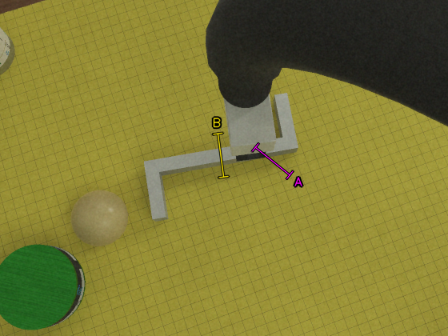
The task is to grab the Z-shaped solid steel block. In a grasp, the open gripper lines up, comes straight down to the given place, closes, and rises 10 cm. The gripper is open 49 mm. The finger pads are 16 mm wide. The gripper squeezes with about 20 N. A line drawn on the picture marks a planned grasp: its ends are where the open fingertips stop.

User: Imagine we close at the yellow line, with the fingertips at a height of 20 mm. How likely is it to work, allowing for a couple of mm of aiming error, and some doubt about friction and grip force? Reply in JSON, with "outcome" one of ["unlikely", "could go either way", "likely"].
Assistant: {"outcome": "likely"}
